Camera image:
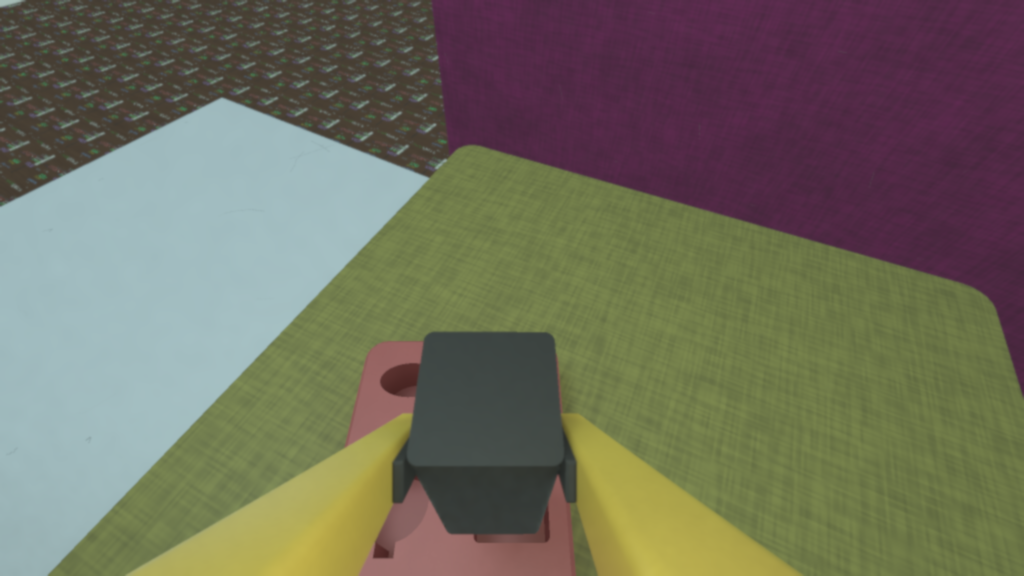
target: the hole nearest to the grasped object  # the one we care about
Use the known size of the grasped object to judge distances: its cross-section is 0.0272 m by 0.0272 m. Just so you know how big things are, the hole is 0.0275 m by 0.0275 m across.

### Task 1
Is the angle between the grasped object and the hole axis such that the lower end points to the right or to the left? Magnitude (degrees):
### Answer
0 deg

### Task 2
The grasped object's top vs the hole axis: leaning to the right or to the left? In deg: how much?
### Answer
0 deg
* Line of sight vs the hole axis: 12 deg

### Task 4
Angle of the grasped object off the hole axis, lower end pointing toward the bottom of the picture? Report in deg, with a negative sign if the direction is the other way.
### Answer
1
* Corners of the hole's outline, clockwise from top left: (476, 462), (546, 462), (550, 542), (473, 543)
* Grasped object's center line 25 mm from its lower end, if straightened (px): (491, 457)

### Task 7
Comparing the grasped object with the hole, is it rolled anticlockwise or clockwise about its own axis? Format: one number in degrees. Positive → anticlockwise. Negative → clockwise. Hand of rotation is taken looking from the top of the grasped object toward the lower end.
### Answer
0

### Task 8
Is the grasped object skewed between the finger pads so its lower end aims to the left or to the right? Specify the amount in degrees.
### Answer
0 deg

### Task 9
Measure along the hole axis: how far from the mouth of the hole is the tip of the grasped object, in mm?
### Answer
Hard to tell from nearly end-on: roughly 26 to 45 mm. A look from the side would help.
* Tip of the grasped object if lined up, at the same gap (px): (512, 473)
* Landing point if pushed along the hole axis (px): (495, 508)
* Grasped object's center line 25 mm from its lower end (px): (491, 456)
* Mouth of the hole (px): (511, 500)

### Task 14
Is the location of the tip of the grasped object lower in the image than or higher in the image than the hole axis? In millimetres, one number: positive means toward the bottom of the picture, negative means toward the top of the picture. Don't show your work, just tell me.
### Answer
2.8

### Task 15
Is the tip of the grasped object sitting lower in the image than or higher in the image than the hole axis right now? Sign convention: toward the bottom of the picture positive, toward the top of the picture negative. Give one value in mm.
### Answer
2.8
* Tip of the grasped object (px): (493, 483)
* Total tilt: 1 deg
